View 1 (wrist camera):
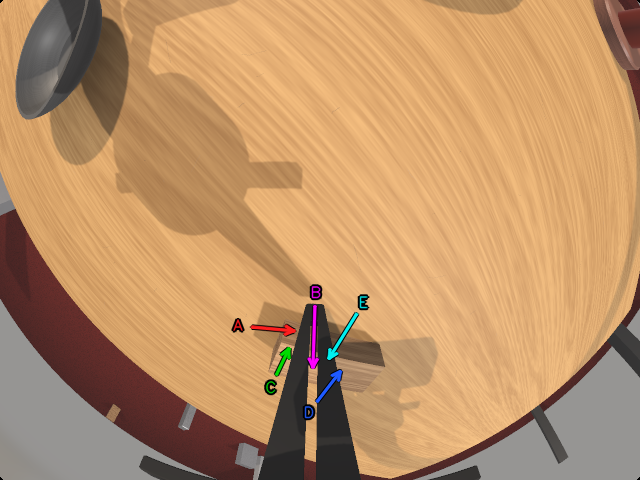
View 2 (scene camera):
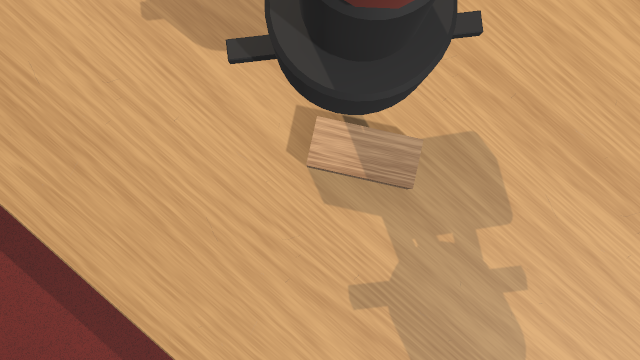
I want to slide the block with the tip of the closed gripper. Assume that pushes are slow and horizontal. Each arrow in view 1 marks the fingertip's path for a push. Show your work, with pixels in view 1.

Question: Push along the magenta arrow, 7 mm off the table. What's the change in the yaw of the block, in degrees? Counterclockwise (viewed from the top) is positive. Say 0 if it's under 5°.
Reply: Center of mass: [326, 359]
Path: [314, 306] to [313, 367]
Looking along the push, its line passes 9 mm right of the center of mass.
Pushing on the right turns it counterclockwise.
Answer: 42
